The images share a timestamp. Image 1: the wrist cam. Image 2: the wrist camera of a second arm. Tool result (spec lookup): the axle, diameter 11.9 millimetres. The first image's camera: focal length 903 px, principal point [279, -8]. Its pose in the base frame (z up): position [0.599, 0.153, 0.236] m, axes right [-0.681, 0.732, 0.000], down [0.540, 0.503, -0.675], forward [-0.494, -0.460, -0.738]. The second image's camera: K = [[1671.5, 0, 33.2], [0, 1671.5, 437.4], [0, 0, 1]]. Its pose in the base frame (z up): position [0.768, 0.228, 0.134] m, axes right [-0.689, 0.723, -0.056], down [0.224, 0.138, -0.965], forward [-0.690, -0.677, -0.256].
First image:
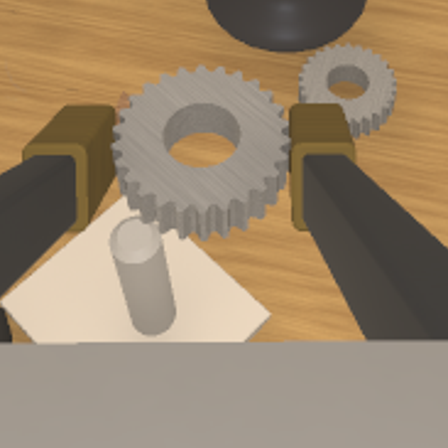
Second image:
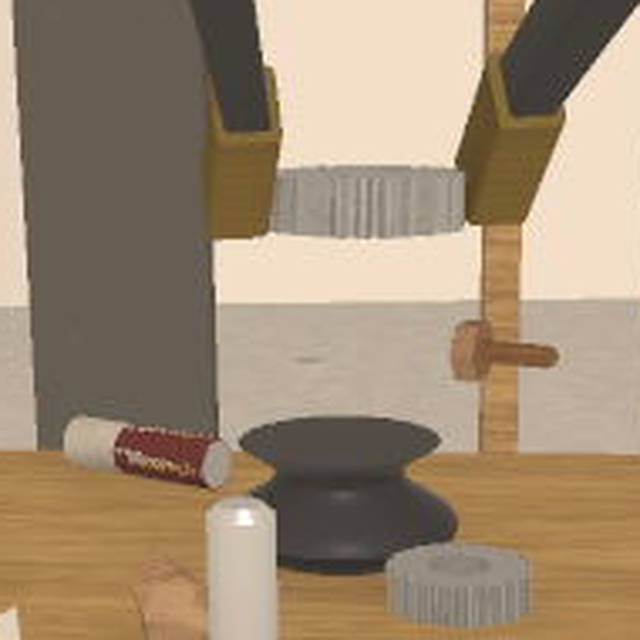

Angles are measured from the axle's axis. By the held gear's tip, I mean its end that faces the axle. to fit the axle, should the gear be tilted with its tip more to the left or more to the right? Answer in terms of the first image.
right
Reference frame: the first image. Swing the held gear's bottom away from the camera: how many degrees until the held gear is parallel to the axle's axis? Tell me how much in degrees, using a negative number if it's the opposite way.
1
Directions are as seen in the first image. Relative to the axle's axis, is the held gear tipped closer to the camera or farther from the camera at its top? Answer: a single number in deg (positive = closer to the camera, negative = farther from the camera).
-1
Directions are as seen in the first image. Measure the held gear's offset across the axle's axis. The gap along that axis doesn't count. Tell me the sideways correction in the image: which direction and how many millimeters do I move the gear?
Left, 16.0 mm
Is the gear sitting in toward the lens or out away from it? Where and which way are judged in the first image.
in
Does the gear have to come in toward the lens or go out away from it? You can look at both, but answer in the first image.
out
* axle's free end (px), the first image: [134, 235]
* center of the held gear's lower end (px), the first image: [203, 163]
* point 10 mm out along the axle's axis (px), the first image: [128, 213]
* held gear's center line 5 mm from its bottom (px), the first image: [202, 147]
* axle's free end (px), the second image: [240, 503]
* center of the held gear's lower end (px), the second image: [362, 228]
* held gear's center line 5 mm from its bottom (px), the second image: [363, 196]
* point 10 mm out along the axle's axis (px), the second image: [238, 447]
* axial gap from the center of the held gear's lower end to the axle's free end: 47.5 mm
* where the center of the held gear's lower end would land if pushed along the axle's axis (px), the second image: [364, 516]
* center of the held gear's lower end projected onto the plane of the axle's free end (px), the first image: [216, 280]
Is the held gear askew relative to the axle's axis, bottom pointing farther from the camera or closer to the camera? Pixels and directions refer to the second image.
closer
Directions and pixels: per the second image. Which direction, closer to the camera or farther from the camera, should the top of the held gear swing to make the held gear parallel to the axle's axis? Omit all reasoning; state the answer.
closer
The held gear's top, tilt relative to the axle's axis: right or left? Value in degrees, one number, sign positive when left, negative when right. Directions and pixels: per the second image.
-2
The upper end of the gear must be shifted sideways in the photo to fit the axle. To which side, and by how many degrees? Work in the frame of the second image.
Left, 2°
